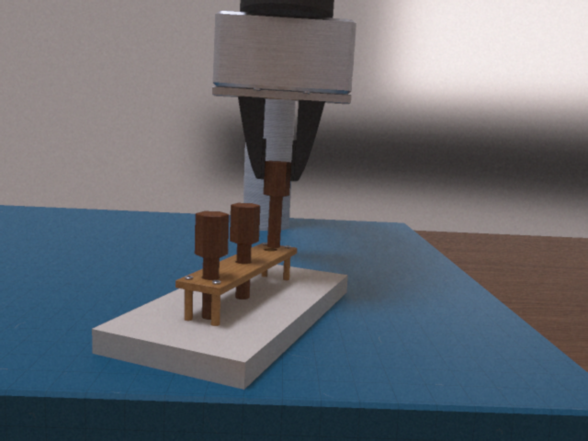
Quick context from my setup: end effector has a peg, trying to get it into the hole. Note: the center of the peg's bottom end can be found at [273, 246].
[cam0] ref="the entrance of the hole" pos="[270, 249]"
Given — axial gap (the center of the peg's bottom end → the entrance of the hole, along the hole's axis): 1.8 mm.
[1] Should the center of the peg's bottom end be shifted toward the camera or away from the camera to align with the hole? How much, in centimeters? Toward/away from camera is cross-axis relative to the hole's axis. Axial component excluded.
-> Unclear from this view: somewhere between 1.00 cm toward and 0.40 cm away. A closer look or another angle would help.
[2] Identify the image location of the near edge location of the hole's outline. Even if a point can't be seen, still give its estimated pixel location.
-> [270, 251]
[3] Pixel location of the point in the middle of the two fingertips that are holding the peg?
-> [277, 179]
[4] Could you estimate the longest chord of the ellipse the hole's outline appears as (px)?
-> 13
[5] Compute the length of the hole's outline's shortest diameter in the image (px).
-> 3
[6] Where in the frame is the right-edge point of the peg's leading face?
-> [280, 247]
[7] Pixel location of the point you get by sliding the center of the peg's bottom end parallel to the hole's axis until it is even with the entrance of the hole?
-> [273, 249]
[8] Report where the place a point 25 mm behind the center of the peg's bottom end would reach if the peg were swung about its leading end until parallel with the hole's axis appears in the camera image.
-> [274, 213]
